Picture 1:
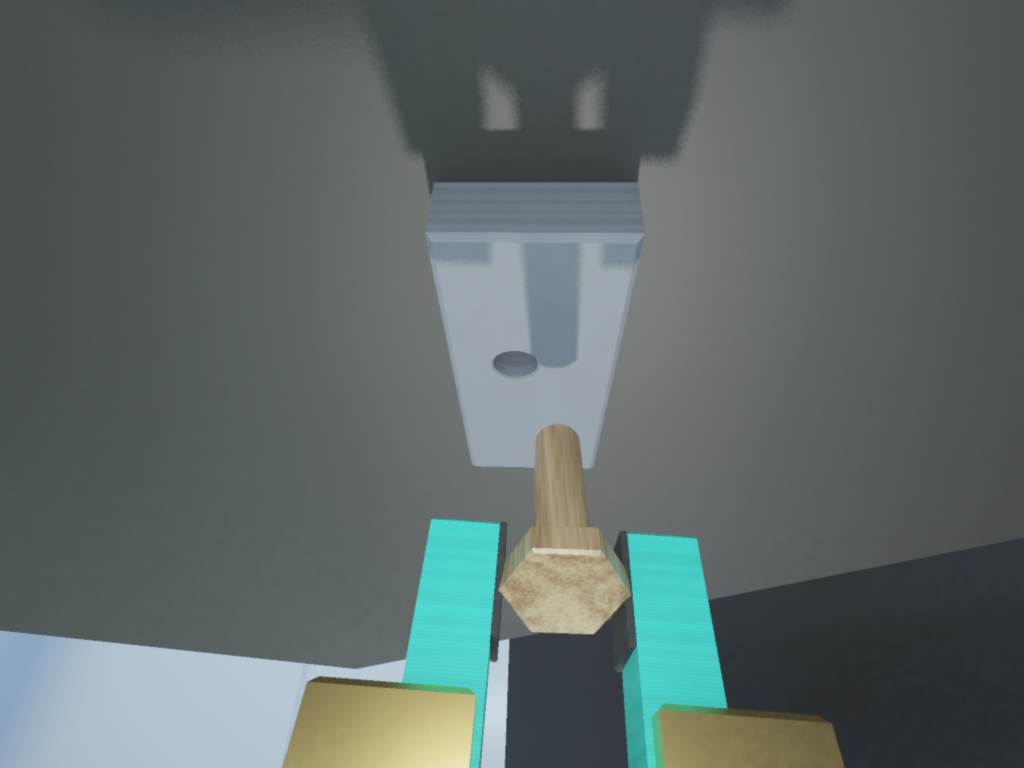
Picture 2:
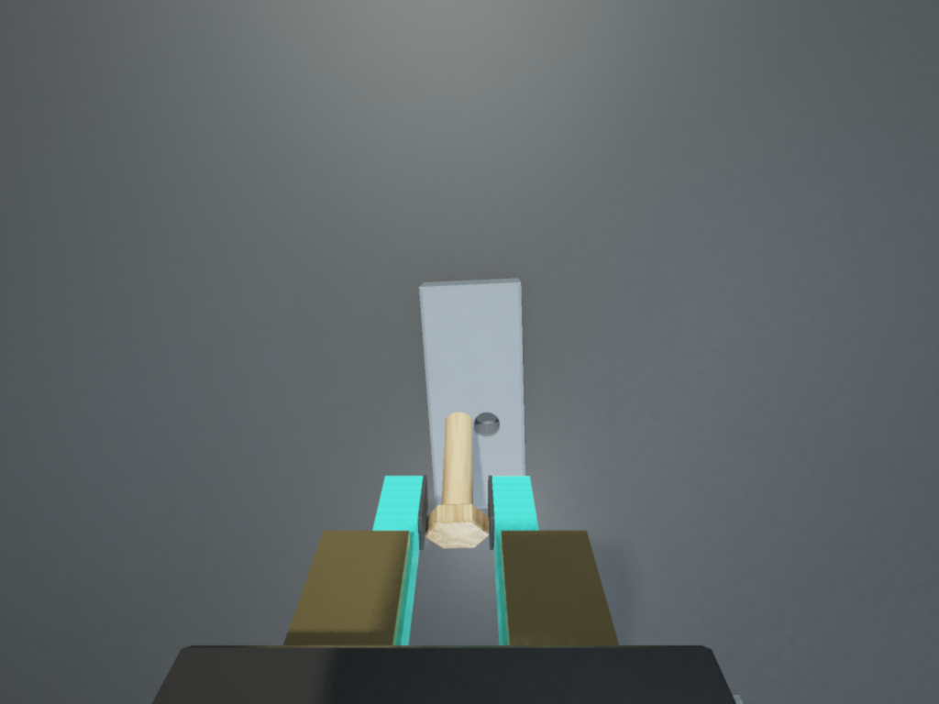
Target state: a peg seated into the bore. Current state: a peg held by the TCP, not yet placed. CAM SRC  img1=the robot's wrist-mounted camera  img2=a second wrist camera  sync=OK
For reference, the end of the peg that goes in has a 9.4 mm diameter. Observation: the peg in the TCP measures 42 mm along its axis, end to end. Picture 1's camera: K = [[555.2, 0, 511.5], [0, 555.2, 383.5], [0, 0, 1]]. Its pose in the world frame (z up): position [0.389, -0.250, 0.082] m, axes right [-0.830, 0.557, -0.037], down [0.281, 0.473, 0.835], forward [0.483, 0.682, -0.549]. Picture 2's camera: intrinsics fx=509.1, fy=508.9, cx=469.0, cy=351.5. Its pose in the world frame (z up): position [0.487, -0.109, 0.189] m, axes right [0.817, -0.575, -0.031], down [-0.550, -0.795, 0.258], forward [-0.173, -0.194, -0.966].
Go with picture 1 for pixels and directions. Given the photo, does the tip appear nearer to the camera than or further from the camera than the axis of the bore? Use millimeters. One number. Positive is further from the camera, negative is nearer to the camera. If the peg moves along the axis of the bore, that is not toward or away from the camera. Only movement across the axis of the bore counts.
9
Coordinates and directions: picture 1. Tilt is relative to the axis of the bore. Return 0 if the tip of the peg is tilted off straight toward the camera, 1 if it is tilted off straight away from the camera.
1
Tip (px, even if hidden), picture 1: (557, 439)
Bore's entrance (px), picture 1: (515, 365)
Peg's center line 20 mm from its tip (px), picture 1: (560, 499)
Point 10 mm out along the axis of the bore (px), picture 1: (513, 405)
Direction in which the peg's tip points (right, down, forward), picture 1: [0.05, -0.45, 0.89]
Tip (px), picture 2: (459, 417)
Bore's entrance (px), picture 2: (486, 424)
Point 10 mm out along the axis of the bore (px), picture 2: (486, 436)
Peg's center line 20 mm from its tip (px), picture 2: (458, 468)
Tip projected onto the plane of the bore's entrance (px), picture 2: (460, 404)
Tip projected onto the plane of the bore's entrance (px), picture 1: (556, 388)
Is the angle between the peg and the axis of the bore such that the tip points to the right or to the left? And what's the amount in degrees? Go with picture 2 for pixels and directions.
Left, 3 degrees
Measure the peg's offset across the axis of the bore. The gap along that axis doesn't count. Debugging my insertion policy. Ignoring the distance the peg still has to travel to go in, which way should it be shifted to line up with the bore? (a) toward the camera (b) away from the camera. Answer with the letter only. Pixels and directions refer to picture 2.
b
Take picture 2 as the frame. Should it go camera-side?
No.
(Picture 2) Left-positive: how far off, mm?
10 mm
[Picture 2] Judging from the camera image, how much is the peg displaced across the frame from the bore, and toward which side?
10 mm toward the left
